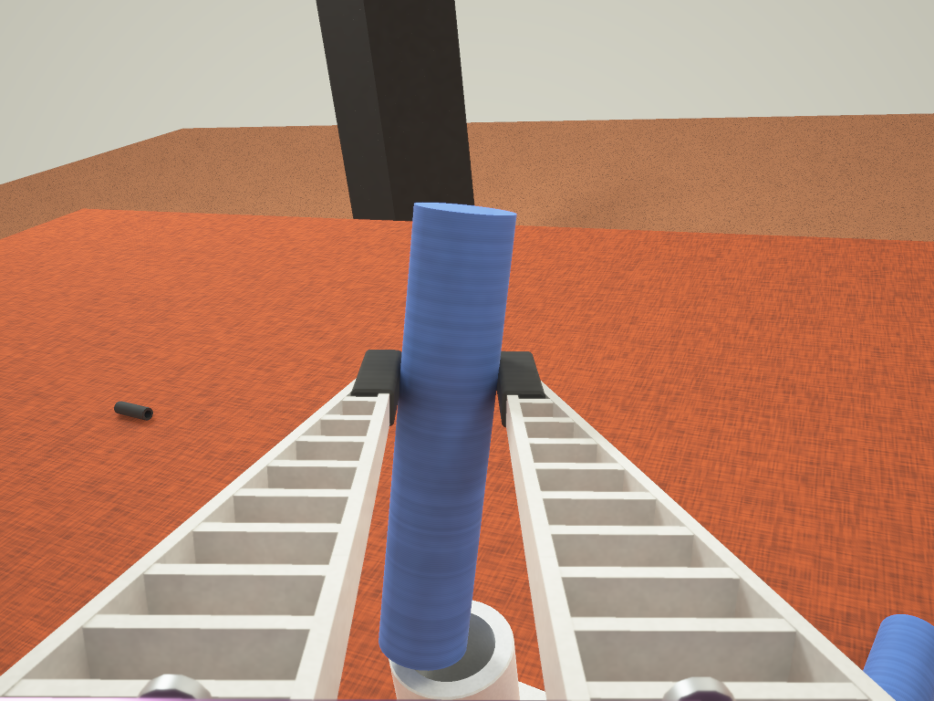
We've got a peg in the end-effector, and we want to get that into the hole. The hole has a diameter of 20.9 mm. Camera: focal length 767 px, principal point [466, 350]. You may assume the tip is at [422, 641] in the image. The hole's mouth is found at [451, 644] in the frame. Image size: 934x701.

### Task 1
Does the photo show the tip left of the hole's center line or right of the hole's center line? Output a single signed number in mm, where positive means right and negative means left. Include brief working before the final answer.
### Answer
Tip at [422, 641], hole at [451, 644]
Gap along the axis ≈ 3.1 mm
Pushed straight in, it lands at [424, 650]
Its miss has a component of 27.1 px left
Scale that way ≈ 4.31 px/mm
Offset = 27.1 / 4.31 = 6.3 mm
Answer: -6.3
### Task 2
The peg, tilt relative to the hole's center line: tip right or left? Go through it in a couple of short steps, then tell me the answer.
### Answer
Tip at [422, 641]
50 mm back along its center line: [442, 439]
If it were straight, that would be at [392, 463]
The difference has a component of 54.5 px right
At about 4.82 px/mm, that's 54.5 / 4.82 = 11.3 mm
Its tail end leans asin(11.3 / 50) = 13° that way, so its tip points left
Answer: left
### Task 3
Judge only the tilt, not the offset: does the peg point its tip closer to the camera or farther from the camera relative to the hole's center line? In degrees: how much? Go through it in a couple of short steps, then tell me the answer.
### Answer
If it were straight, the peg would be seen about 43° from end-on
It's seen about 54° from end-on
Its tail end leans 54 - 43 = 11° farther from the camera, so its tip points closer to the camera
Answer: closer, 11°
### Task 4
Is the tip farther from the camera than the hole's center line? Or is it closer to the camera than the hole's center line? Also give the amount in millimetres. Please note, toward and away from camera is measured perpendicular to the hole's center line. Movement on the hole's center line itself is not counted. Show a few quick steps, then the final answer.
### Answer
Tip at [422, 641], hole at [451, 644]
Gap along the axis ≈ 3.1 mm
Pushed straight in, it lands at [424, 650]
Its miss has a component of 0.8 px closer to the camera
Scale that way ≈ 3.36 px/mm
Offset = 0.8 / 3.36 = 0.2 mm
Answer: closer, 0.2 mm
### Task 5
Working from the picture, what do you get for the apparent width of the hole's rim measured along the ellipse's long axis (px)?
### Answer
89 px
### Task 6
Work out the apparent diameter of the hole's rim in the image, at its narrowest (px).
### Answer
70 px
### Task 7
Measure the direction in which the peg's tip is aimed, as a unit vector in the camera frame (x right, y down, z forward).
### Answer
[-0.10, 0.96, 0.25]
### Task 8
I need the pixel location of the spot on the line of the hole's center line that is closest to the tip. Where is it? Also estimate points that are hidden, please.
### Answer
[449, 635]
